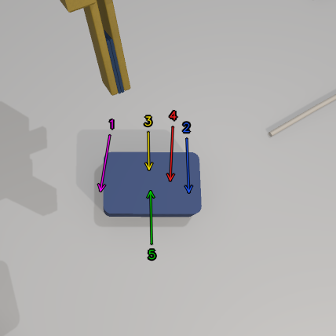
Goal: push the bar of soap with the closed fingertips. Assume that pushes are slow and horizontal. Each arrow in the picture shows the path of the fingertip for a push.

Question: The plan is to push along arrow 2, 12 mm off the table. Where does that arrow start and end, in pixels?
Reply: From [186, 138] to [188, 192]

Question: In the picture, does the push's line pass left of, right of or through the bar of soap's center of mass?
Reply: Right of it

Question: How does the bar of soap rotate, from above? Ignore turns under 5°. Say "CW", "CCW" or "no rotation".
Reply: CW
